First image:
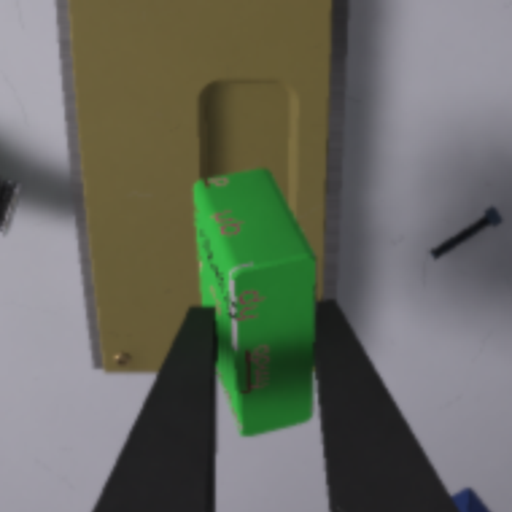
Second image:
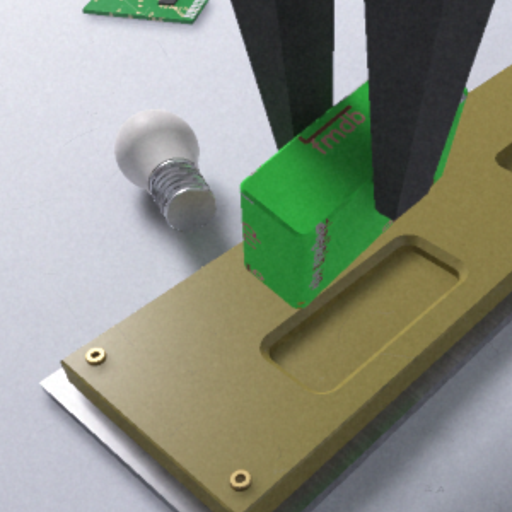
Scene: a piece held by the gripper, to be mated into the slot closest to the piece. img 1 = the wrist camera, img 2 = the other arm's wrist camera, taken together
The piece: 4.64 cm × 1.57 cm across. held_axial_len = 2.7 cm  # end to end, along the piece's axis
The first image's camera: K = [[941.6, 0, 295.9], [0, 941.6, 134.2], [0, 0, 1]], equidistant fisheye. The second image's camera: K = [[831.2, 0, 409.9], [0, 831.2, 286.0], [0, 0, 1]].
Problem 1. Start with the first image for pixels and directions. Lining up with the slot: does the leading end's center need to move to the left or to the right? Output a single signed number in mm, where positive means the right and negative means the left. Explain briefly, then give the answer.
Leading end at (235, 262), slot at (248, 186)
Gap along the axis ≈ 27.3 mm
Pushed straight in, it lands at (236, 198)
Its miss has a component of 12.5 px to the left
Scale that way ≈ 4.34 px/mm
Offset = 12.5 / 4.34 = 2.9 mm
So: 2.9
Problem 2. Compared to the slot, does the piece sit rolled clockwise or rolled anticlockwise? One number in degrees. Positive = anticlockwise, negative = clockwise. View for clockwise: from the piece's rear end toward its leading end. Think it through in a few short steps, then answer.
Across its leading end, its midline runs from (201, 269) to (269, 255)
Matched to the slot, that would run from (201, 268) to (269, 256)
So it's rolled about 2° anticlockwise
So: 2
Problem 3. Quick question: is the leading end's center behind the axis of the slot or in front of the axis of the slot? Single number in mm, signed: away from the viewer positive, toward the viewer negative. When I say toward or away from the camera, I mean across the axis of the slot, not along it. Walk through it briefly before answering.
The first image: leading end at (235, 262), slot at (248, 186)
The second image: leading end at (348, 216), slot at (369, 306)
Let g be the gap along the axis, d the offset away from the first image's camera, and s the offset to the right in the first image
s ≈ -2.9 mm
In the first image it looks 15.6 mm out along the axis: 0.47 g + 0.88 d + 0.01 s = 15.6
In the second image it looks 18.5 mm out along the axis: 0.69 g - 0.53 d - 0.49 s = 18.5
Solving: g = 27.2 mm, d = 3.2 mm
So: 3.2
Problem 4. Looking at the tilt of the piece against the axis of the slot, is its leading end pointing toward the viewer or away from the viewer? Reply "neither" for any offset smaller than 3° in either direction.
Toward
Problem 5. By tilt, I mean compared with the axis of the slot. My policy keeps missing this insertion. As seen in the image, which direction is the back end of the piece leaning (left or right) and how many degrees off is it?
Right, 16 degrees
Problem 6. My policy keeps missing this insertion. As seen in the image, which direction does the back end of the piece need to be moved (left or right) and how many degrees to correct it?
Left, 16 degrees
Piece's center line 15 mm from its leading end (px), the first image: (256, 311)
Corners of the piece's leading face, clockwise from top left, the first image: (195, 181), (267, 167), (270, 330), (208, 345)
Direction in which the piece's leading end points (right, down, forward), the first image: [-0.32, -0.53, 0.78]
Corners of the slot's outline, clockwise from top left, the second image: (261, 347), (407, 235), (466, 270), (322, 392)
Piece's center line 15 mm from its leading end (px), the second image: (354, 174)
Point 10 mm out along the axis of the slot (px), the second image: (369, 275)
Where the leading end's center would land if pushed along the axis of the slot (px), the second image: (350, 307)
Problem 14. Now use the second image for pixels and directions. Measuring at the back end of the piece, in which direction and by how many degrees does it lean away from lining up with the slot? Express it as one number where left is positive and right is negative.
-6°
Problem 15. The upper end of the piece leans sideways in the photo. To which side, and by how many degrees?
Right, 6°
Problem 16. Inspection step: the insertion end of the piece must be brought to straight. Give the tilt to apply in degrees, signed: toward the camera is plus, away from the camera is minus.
17°
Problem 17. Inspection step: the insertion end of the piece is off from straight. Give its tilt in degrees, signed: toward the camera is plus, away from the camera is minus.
-17°
